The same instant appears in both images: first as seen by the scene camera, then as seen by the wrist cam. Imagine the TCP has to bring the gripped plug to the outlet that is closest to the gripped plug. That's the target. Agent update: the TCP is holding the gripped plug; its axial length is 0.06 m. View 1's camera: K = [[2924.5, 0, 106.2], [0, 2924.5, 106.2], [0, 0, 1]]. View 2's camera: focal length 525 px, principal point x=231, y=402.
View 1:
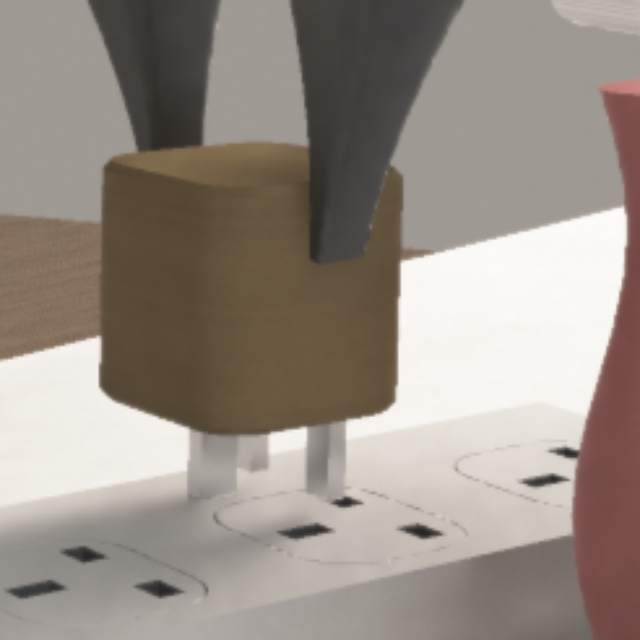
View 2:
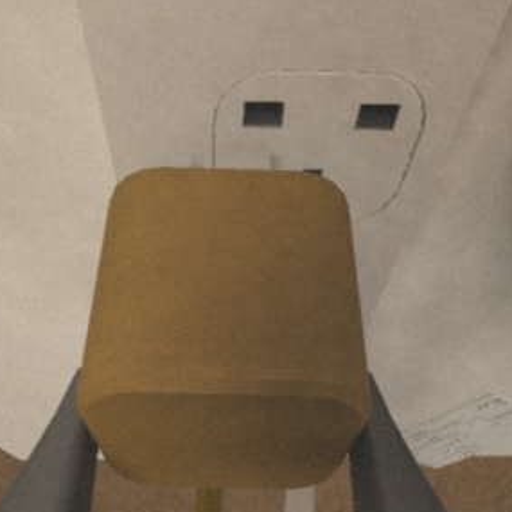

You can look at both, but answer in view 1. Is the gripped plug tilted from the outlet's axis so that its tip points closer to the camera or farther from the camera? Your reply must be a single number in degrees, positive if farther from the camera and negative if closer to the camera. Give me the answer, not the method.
-1
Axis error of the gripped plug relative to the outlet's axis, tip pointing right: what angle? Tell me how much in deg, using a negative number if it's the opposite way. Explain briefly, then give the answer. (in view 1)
Tip at x=245, y=490
50 mm back along its center line: x=251, y=217
If it were straight, that would be at x=249, y=217
The difference has a component of 1.5 px right
At about 5.64 px/mm, that's 1.5 / 5.64 = 0.3 mm
Its tail end leans asin(0.3 / 50) = 0° that way
Answer: 0
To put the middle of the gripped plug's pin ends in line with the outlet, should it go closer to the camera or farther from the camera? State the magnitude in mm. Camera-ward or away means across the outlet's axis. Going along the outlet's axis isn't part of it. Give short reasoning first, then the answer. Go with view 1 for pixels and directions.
View 1: tip at x=245, y=490, outlet at x=339, y=524
View 2: tip at x=230, y=197, outlet at x=312, y=158
Let g be the gap along the axis, d the offset away from view 1's camera, and s the offset to the right in view 1
s ≈ -16.8 mm
In view 1 it looks 5.6 mm out along the axis: 0.95 g + 0.3 d = 5.6
In view 2 it looks 5.1 mm out along the axis: 0.64 g - 0.61 d - 0.48 s = 5.1
Solving: g = 3.3 mm, d = 8.3 mm
Answer: 8.3 mm closer
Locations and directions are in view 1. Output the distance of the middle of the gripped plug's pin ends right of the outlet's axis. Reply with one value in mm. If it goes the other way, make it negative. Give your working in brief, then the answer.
Tip at x=245, y=490, outlet at x=339, y=524
Gap along the axis ≈ 3.3 mm
Pushed straight in, it lands at x=244, y=508
Its miss has a component of 94.4 px left
Scale that way ≈ 5.61 px/mm
Offset = 94.4 / 5.61 = 16.8 mm
Answer: -16.8
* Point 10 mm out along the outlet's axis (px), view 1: x=340, y=469
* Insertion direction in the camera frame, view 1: [-0.01, 0.99, 0.16]
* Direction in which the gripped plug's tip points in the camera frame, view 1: [-0.01, 0.99, 0.14]
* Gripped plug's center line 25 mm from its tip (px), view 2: x=227, y=288
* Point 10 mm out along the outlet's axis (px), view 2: x=315, y=192
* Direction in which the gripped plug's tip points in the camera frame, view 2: [0.02, -0.89, 0.45]
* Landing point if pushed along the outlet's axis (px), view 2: x=230, y=186
